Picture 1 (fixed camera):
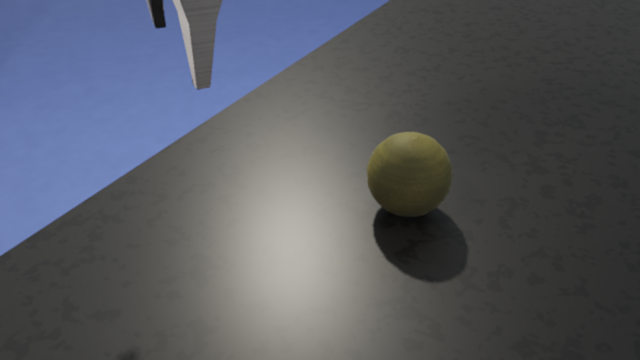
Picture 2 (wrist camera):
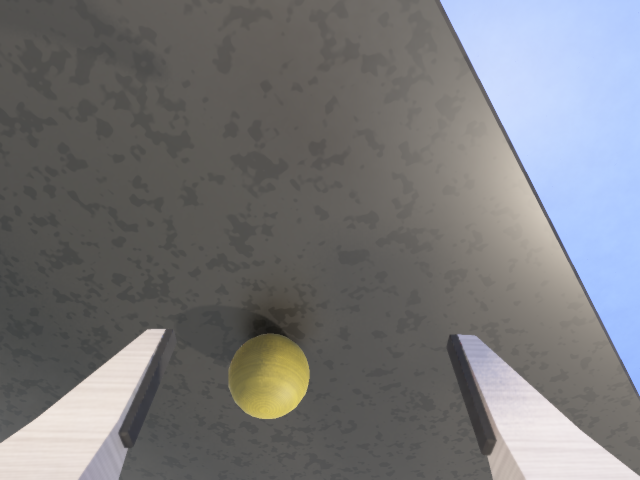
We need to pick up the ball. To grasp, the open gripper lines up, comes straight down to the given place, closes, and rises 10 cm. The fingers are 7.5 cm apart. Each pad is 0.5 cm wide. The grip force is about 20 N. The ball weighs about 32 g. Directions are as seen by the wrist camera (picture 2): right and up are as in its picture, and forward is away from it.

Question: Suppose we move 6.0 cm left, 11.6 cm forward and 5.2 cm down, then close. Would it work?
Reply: No
